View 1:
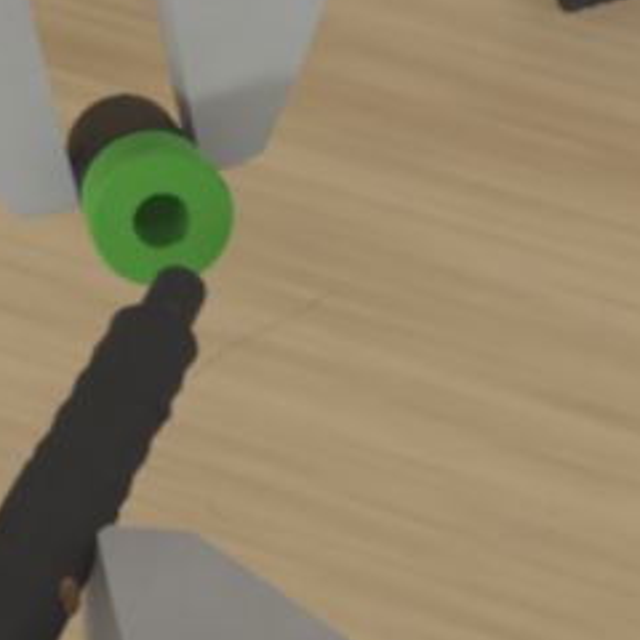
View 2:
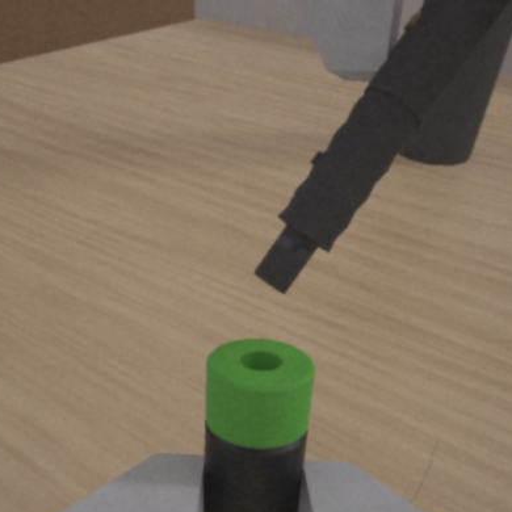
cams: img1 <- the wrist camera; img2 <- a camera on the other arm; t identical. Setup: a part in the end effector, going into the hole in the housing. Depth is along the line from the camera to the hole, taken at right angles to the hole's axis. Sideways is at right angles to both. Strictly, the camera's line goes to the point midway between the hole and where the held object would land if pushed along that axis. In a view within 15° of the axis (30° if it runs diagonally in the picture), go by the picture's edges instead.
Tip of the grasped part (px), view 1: [181, 286]
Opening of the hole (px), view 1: [162, 221]
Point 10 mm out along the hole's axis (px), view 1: [184, 262]
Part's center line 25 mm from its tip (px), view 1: [46, 535]
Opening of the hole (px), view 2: [260, 360]
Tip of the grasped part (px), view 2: [268, 283]
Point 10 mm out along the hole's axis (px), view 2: [266, 272]
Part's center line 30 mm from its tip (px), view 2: [445, 31]
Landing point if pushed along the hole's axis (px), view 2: [264, 349]
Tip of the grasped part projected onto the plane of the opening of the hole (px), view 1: [164, 252]

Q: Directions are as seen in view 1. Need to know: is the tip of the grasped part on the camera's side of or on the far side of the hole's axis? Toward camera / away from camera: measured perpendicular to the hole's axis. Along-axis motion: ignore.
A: Far side

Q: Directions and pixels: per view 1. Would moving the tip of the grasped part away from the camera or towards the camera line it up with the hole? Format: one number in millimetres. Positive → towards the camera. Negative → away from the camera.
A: 2.5

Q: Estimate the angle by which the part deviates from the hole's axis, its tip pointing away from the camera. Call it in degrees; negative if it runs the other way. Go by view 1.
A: -4.7

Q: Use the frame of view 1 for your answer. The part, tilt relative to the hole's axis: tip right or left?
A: Right

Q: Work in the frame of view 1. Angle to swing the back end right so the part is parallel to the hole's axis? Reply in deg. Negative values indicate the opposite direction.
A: 34.1
